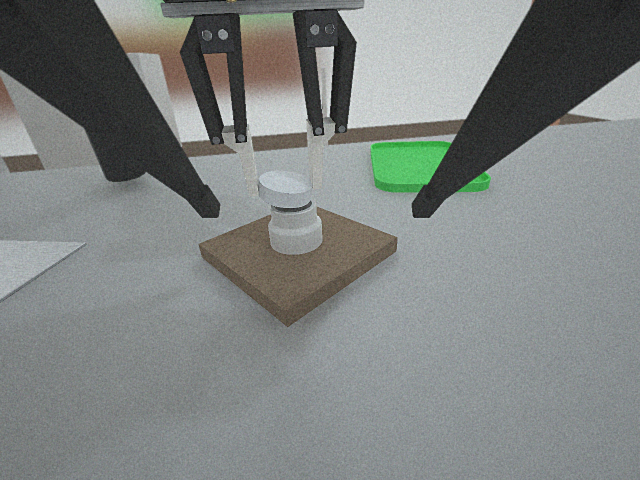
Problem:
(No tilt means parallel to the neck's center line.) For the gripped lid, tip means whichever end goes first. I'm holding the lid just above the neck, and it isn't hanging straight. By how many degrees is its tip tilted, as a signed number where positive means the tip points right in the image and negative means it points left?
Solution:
-11°

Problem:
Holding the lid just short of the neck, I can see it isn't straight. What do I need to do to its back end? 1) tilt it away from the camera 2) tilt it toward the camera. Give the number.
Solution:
1

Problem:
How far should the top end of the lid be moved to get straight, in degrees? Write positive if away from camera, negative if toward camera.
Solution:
+5°

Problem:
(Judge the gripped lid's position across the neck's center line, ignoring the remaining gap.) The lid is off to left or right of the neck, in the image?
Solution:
Left

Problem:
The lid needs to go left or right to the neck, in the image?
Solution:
Right

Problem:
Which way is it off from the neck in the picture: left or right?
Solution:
Left
